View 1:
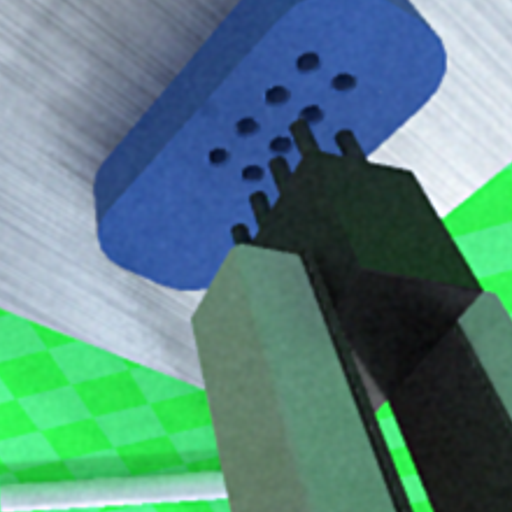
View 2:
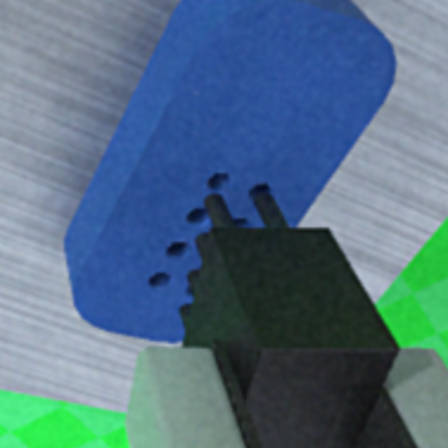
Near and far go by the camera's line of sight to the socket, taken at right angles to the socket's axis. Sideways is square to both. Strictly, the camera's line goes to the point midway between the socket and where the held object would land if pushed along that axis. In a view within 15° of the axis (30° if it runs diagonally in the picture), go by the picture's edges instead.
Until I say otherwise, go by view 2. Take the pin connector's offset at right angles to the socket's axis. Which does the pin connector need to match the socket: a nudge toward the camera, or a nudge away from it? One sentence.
It needs a nudge away from the camera.
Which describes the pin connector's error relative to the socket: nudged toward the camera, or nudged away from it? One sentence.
It's nudged toward the camera.
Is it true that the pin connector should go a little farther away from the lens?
Yes
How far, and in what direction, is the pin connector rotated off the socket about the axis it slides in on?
16 degrees counterclockwise
